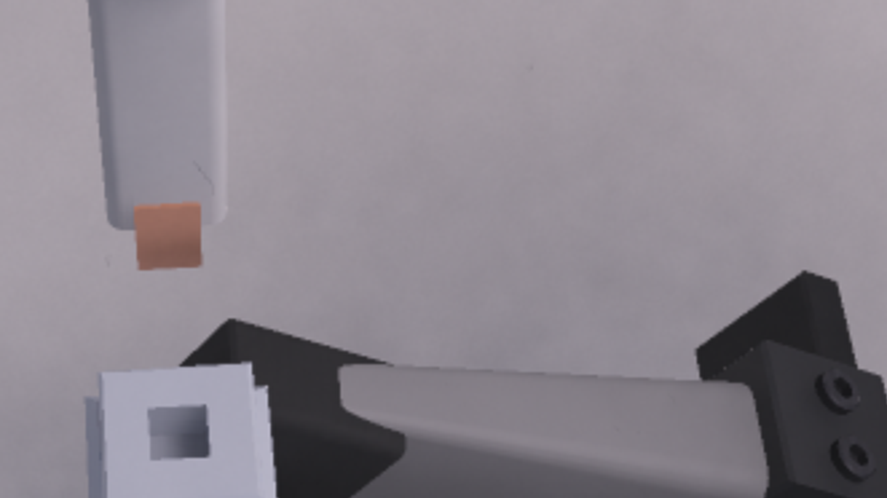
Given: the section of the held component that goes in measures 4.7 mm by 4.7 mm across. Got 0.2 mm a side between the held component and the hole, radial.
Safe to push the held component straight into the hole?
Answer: Yes. It's lined up and straight, so guide it straight in.
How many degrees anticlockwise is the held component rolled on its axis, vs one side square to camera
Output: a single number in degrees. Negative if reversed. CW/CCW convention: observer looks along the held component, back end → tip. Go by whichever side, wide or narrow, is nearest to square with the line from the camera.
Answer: 1
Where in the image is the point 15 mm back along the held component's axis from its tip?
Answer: (162, 121)
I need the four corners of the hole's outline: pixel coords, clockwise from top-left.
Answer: (147, 408), (206, 404), (210, 456), (150, 460)
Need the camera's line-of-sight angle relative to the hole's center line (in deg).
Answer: 29°
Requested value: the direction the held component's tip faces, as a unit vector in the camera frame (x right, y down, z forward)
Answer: [0.06, 0.55, 0.83]
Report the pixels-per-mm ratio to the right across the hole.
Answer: 11.7
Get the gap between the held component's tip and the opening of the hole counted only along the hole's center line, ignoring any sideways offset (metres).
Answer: 0.0289 m
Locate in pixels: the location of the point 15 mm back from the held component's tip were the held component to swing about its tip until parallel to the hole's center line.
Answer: (162, 122)
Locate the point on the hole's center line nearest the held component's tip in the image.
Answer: (169, 243)
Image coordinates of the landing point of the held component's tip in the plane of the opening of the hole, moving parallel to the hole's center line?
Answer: (177, 432)
